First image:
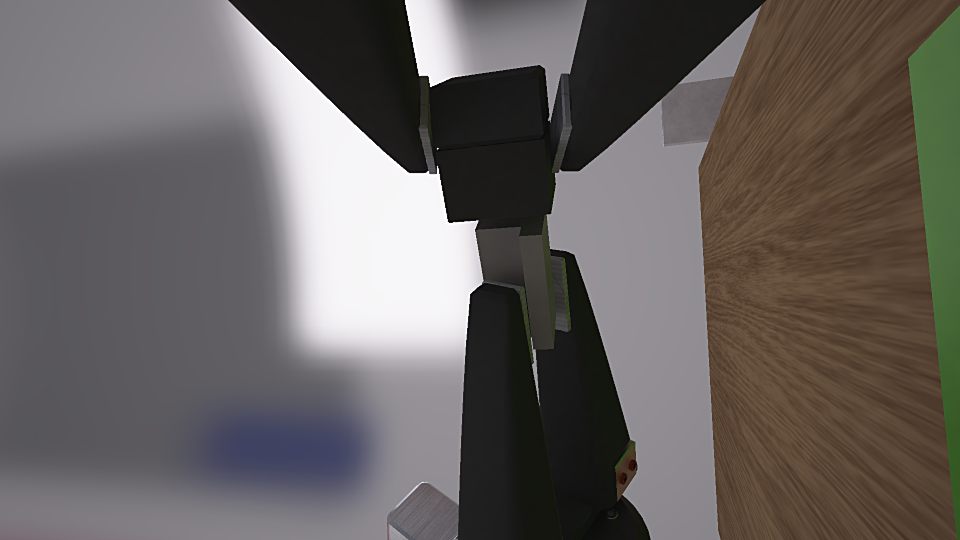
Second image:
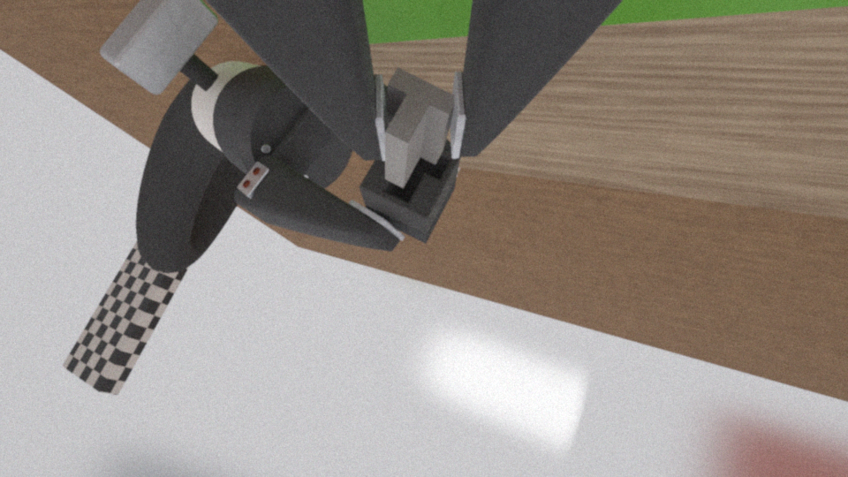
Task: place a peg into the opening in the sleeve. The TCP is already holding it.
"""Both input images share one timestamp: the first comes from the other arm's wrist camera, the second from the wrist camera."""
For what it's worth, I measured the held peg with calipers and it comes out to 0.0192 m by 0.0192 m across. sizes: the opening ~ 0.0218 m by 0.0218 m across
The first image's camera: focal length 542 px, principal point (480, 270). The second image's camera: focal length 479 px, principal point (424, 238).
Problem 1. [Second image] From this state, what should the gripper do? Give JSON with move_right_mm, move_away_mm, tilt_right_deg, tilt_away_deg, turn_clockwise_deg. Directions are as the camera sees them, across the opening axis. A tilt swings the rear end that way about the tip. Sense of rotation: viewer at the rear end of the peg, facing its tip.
{"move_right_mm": 1.0, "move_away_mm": -1.7, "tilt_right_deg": -4, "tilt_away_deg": 3, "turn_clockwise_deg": 0}
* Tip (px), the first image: (510, 222)
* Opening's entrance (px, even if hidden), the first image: (505, 203)
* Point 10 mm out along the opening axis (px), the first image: (509, 236)
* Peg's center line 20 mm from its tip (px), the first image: (518, 283)
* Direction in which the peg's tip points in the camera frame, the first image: [-0.15, -0.87, -0.47]
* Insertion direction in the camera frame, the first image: [-0.14, -0.91, -0.39]
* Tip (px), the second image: (406, 160)
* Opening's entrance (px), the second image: (410, 171)
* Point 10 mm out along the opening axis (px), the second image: (409, 159)
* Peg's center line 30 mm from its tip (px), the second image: (411, 121)
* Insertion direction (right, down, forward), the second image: [-0.01, 0.27, 0.96]
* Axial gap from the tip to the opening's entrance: 5.1 mm
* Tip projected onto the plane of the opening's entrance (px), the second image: (407, 166)
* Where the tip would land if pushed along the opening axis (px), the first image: (507, 205)
